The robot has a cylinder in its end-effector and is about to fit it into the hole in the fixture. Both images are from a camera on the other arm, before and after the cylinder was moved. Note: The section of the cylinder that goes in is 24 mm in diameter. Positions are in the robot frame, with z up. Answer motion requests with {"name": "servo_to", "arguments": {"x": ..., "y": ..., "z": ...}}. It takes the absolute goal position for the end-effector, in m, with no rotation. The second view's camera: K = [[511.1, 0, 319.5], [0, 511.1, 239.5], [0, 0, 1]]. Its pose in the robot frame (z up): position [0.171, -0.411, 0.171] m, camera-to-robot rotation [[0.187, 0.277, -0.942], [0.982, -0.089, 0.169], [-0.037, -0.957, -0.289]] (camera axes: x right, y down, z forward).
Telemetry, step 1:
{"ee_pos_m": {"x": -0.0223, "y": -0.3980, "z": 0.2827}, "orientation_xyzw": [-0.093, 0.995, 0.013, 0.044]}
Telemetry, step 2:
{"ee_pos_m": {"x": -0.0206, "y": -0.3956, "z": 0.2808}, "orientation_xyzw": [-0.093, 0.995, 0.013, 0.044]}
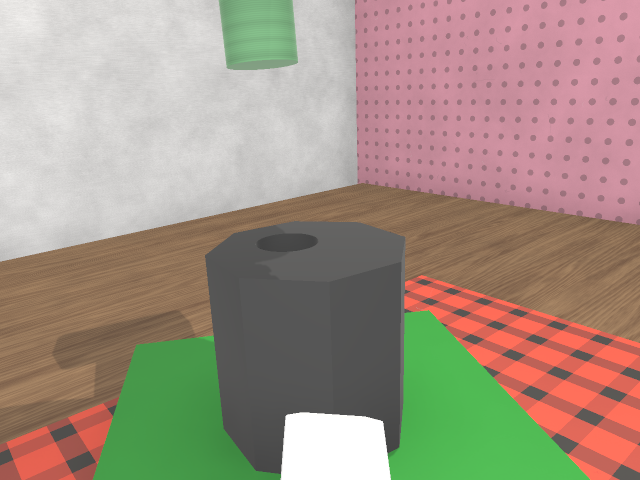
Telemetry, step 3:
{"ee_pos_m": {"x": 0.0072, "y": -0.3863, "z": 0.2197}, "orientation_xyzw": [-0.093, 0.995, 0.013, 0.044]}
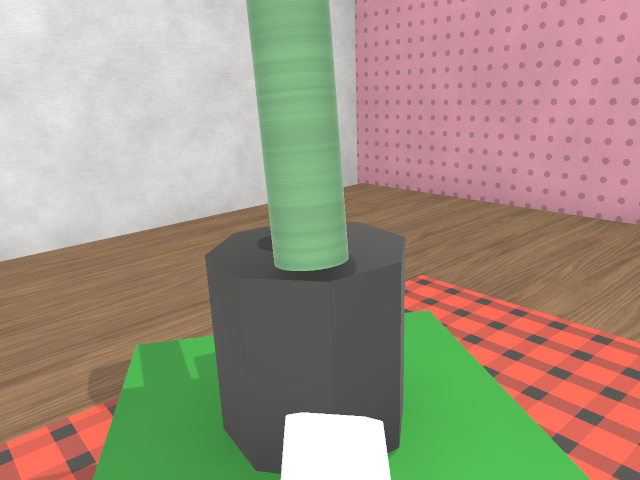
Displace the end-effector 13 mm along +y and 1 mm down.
{"name": "servo_to", "arguments": {"x": 0.0072, "y": -0.3733, "z": 0.2187}}
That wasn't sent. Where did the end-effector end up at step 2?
{"x": -0.0206, "y": -0.3956, "z": 0.2808}
